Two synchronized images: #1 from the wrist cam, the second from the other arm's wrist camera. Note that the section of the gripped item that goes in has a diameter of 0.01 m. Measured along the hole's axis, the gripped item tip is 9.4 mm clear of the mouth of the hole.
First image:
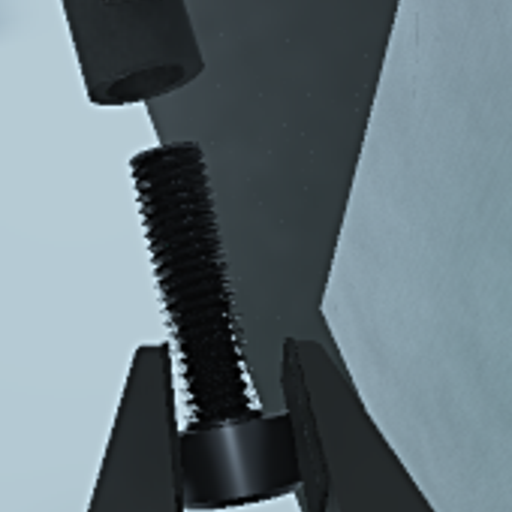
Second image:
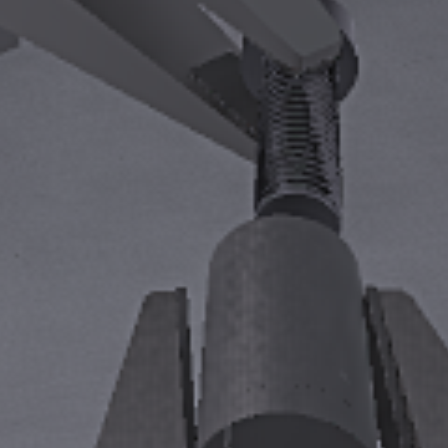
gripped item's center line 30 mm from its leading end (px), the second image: (298, 82)

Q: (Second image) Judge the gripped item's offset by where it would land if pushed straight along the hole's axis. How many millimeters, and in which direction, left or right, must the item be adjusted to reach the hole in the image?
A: 1.6 mm, left

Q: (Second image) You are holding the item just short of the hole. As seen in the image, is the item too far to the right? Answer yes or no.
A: Yes

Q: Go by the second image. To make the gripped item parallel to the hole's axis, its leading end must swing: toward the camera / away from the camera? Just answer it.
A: toward

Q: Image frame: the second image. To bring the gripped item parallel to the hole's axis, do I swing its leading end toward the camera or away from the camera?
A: toward
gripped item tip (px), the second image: (297, 226)
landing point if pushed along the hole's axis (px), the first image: (145, 86)
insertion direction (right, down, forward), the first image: [-0.25, -0.93, 0.28]
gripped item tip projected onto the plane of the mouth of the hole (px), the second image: (298, 278)
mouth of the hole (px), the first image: (146, 82)
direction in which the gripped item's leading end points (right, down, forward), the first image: [-0.19, -0.95, 0.26]
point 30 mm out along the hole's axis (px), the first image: (213, 308)
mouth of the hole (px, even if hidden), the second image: (283, 278)
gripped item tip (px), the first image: (165, 152)
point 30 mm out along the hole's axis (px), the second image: (281, 131)
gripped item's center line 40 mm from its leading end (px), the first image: (236, 476)
